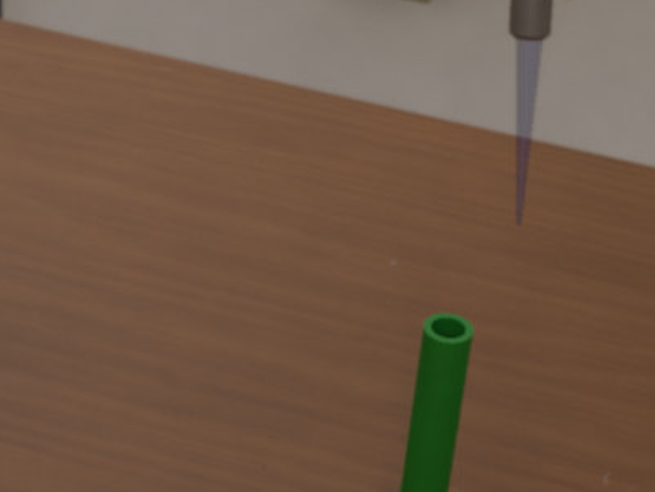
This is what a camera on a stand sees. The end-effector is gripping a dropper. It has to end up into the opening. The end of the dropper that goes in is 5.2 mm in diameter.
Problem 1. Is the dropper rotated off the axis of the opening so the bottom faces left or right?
Right
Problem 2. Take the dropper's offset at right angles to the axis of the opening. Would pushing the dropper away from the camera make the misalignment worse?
Yes
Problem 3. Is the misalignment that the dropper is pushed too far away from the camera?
Yes
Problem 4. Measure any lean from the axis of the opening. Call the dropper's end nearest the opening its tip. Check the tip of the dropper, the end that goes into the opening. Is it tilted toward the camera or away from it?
Toward the camera
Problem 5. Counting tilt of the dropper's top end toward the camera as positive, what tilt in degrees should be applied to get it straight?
16°
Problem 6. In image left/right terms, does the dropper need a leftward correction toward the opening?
Yes
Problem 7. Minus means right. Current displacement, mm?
-10.2 mm
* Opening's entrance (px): (448, 327)
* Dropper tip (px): (518, 225)
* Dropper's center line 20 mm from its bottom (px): (524, 126)
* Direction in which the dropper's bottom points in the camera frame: [-0.04, 0.97, 0.24]
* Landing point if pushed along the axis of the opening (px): (513, 255)
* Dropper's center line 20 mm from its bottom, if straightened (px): (532, 138)
